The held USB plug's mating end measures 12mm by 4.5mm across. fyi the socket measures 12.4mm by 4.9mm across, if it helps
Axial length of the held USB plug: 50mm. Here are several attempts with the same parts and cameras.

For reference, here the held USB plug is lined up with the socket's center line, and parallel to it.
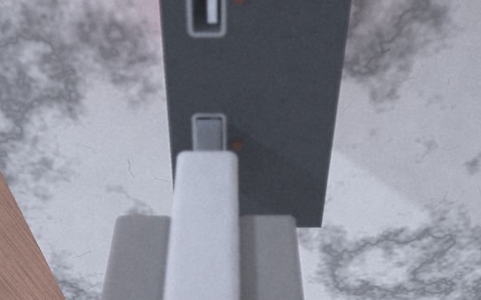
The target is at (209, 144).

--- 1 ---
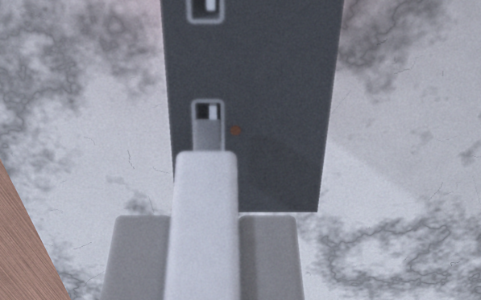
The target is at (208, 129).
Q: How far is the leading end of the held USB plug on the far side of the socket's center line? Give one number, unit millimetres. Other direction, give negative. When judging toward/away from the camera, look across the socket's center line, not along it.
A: 0
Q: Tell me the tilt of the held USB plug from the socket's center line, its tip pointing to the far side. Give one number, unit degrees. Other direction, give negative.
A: 0
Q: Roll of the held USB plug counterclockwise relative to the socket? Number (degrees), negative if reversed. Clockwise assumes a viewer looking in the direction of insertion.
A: 0
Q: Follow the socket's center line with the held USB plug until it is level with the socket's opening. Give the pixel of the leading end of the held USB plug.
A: (209, 129)
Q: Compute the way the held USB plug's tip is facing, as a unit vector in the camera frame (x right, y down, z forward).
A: [-0.01, -0.69, 0.73]

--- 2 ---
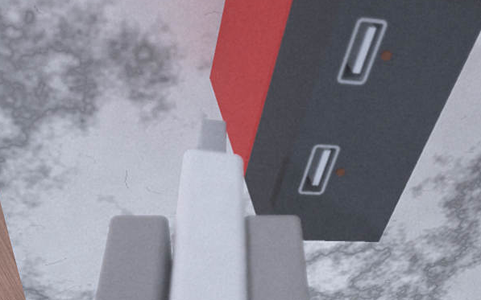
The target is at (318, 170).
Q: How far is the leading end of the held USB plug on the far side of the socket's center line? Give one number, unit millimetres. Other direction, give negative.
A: -24
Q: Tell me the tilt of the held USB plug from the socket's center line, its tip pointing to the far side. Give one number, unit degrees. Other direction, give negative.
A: 4
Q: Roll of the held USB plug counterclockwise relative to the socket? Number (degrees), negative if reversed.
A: 3
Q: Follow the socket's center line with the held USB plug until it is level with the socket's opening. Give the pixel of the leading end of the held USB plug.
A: (202, 117)
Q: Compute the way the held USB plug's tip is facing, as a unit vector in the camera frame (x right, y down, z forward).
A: [0.00, -0.68, 0.73]

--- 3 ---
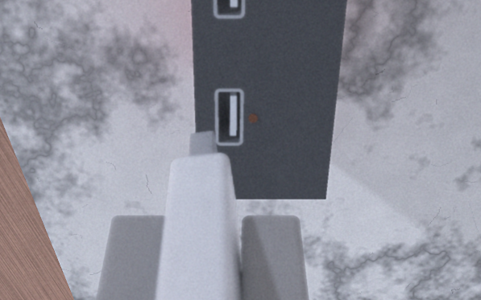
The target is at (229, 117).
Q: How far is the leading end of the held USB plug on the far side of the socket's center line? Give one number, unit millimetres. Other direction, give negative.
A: -2
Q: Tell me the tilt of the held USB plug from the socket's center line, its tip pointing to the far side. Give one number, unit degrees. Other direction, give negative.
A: 0
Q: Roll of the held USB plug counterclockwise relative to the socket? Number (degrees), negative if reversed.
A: 8
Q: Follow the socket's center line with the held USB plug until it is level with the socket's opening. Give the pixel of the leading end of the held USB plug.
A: (209, 110)
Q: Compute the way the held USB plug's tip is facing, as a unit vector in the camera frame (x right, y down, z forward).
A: [-0.02, -0.59, 0.81]

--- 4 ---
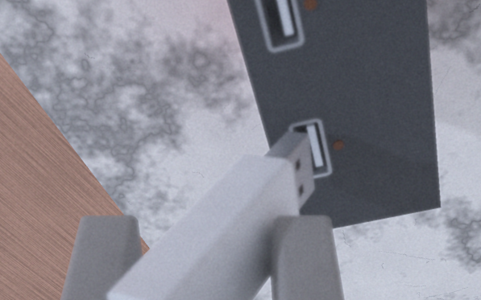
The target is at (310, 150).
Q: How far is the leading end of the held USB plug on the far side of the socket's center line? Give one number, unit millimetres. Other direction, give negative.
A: -1
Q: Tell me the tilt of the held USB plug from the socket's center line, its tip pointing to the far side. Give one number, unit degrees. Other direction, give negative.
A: 9
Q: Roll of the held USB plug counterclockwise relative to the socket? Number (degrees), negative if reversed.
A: -4
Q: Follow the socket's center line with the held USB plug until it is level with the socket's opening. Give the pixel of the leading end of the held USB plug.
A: (299, 148)
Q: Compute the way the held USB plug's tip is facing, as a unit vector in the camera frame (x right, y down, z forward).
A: [0.49, -0.56, 0.67]

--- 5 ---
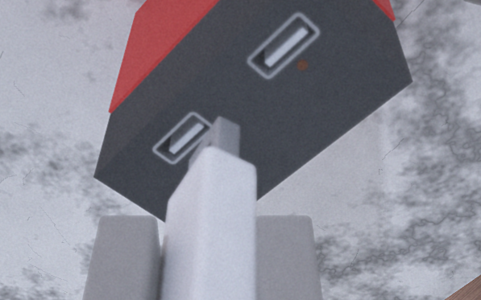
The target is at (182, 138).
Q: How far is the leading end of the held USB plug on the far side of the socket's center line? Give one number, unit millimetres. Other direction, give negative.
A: -8
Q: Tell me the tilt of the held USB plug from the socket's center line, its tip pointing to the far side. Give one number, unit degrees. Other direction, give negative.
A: 0
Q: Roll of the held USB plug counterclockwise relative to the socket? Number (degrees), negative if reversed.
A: 13
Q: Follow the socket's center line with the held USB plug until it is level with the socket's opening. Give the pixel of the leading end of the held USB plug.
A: (216, 111)
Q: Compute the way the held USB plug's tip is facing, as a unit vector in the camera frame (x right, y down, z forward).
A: [0.02, -0.70, 0.71]

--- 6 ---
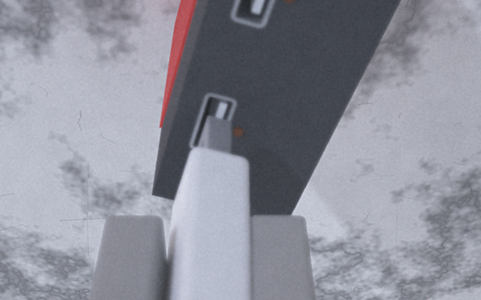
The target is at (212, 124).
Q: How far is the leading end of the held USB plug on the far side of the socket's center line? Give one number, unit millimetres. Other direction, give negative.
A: 0
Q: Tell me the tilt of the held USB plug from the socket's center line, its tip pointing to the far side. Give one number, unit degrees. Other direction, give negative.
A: 0
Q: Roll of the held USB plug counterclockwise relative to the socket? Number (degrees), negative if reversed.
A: 0
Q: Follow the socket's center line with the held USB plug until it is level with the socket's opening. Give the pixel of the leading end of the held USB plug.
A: (212, 124)
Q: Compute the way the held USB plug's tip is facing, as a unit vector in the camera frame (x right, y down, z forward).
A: [0.01, -0.71, 0.71]

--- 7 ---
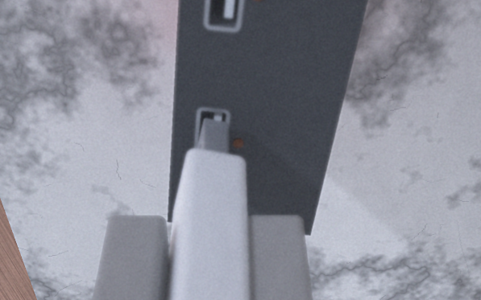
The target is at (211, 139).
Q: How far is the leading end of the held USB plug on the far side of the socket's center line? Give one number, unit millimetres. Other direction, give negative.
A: 0
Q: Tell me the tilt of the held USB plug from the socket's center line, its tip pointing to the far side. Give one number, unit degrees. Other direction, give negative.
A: -3
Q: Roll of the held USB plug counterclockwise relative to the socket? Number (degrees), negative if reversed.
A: -7
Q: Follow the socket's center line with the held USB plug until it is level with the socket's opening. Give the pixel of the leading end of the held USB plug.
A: (210, 139)
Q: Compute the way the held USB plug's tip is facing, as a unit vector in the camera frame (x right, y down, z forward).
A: [0.00, -0.68, 0.73]
